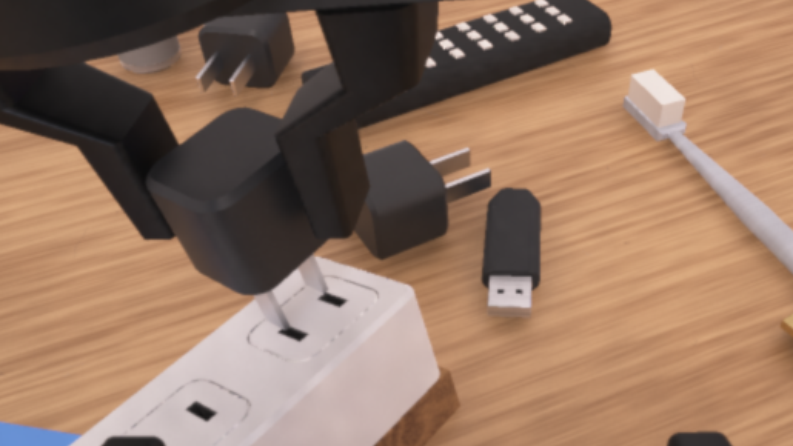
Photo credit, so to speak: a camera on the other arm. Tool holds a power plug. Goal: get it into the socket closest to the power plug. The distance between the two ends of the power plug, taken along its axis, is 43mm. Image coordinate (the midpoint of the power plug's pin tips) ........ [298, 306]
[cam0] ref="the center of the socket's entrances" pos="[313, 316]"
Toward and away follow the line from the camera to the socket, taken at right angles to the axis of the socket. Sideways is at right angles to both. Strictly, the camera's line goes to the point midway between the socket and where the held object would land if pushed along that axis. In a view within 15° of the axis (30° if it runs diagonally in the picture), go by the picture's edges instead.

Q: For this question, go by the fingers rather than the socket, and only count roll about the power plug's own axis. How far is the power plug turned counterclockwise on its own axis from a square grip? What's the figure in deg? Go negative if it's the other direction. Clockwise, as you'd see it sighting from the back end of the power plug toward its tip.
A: -28
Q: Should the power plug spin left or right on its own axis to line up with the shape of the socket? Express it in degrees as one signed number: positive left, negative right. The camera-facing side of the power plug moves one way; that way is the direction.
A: -1
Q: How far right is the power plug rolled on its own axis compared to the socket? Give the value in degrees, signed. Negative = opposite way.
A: -1
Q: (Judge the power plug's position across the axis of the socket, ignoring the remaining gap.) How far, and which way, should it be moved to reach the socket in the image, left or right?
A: 2.1 mm right
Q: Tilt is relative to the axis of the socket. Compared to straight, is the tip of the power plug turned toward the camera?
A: No
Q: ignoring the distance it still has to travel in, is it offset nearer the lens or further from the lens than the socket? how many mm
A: further from the lens, 4.4 mm
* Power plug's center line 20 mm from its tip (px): [267, 241]
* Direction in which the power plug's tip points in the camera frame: [0.16, 0.64, 0.75]
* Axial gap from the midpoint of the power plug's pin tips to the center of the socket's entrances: 0.0011 m
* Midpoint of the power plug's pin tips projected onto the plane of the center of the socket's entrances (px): [300, 309]
